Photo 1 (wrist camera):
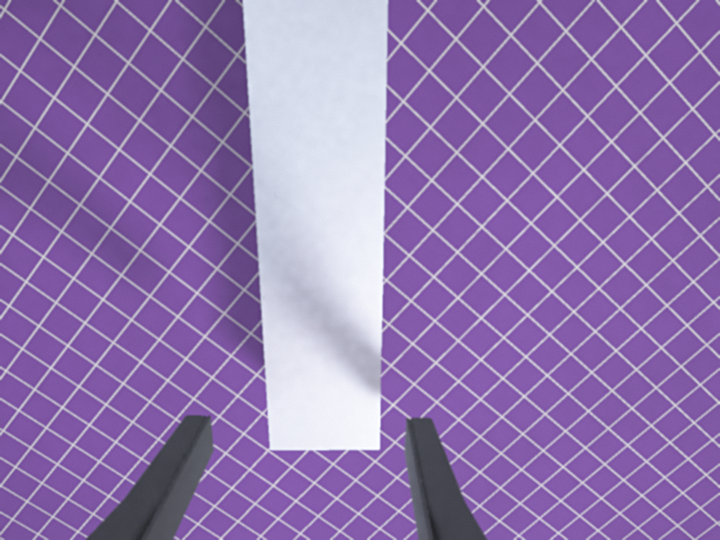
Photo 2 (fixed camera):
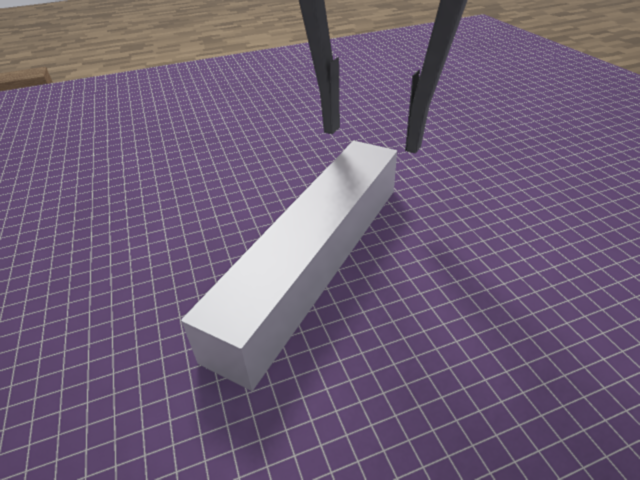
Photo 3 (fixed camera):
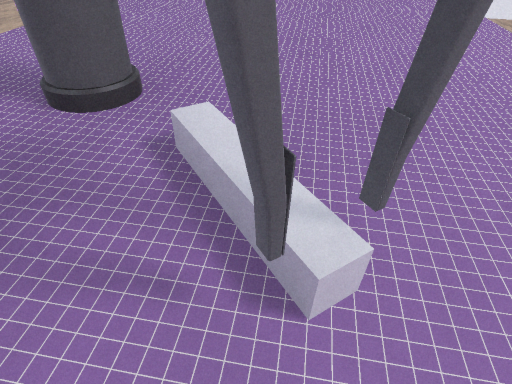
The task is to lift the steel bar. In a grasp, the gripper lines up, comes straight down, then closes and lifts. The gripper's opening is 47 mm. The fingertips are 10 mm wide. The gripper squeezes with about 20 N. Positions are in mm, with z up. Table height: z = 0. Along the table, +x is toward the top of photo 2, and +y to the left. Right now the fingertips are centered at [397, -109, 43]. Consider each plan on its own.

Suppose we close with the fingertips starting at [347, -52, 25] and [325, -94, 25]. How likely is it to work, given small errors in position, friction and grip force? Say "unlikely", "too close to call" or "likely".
likely

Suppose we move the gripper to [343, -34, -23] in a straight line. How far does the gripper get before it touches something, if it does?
About 31 mm

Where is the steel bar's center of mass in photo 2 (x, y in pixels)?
[313, 240]

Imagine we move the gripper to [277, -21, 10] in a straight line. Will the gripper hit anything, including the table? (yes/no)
yes

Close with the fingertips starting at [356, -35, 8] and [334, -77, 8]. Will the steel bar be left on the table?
Yes

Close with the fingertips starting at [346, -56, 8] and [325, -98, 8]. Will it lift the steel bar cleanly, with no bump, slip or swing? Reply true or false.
true

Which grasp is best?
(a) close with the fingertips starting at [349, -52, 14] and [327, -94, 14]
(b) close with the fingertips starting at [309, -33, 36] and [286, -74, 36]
(a)

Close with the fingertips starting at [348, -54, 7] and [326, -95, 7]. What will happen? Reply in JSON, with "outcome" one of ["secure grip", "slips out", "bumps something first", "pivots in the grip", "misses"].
{"outcome": "secure grip"}

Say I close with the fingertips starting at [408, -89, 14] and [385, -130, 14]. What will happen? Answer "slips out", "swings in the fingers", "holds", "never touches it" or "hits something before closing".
swings in the fingers

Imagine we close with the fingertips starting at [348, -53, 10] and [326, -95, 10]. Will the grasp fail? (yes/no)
no

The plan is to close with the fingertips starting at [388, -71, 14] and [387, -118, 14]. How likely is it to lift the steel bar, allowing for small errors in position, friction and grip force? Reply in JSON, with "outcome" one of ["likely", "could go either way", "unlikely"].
{"outcome": "unlikely"}

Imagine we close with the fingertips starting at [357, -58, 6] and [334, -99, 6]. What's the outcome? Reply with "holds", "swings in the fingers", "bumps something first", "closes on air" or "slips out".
holds
